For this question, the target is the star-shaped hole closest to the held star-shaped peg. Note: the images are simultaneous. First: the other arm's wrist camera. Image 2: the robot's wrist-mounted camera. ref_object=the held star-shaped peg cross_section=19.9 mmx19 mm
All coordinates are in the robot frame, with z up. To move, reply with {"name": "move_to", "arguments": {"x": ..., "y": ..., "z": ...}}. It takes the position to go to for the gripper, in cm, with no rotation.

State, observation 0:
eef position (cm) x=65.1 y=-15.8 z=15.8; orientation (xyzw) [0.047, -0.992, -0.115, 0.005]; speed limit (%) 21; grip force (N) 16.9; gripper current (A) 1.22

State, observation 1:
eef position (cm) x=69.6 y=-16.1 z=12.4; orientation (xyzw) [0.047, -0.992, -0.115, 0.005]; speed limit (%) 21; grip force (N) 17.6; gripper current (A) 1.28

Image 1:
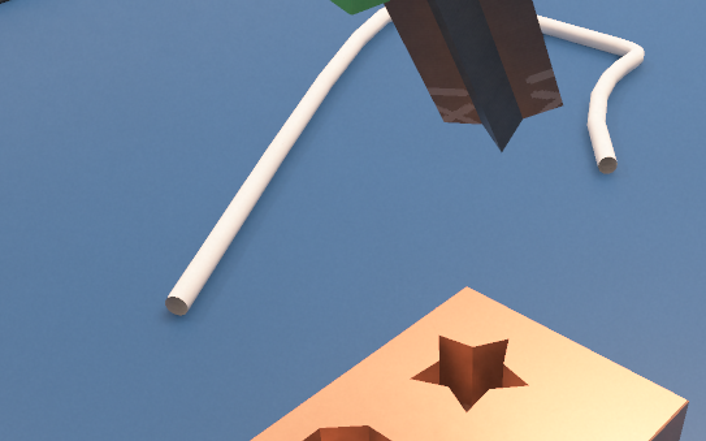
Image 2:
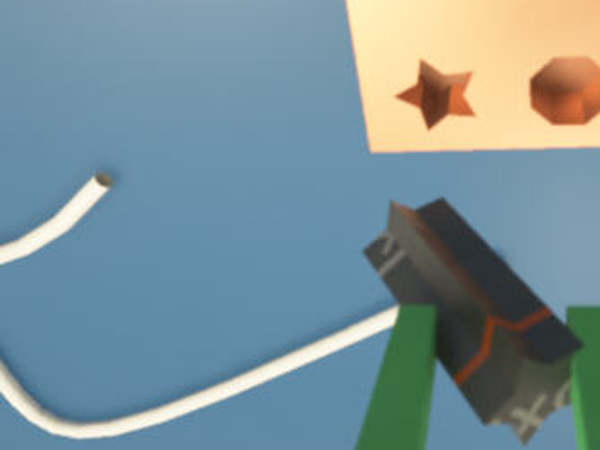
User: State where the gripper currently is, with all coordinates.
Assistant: x=69.6 y=-16.1 z=12.4
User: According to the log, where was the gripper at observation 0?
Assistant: x=65.1 y=-15.8 z=15.8
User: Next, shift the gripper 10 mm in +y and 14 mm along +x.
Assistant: {"name": "move_to", "arguments": {"x": 71.0, "y": -15.1, "z": 12.4}}
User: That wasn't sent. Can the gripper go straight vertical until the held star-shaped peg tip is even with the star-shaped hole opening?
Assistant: {"name": "move_to", "arguments": {"x": 69.6, "y": -16.1, "z": 6.2}}
